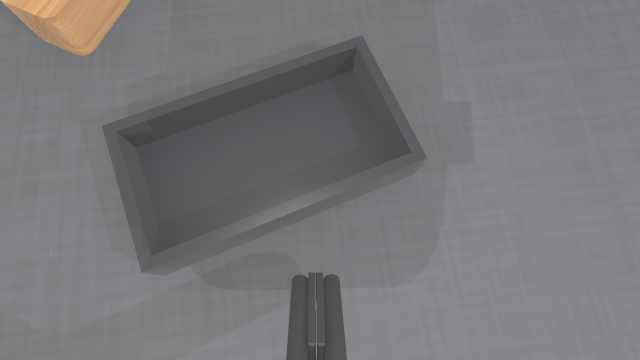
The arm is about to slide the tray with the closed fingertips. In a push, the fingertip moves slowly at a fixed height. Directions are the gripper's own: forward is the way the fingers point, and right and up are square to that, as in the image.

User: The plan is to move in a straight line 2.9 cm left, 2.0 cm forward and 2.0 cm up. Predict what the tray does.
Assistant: It slides, and turns clockwise by about 20° (seen from above).

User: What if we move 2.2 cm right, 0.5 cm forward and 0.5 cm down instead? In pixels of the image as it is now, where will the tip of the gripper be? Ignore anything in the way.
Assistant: (378, 286)

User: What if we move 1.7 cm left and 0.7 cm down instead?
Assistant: (266, 304)
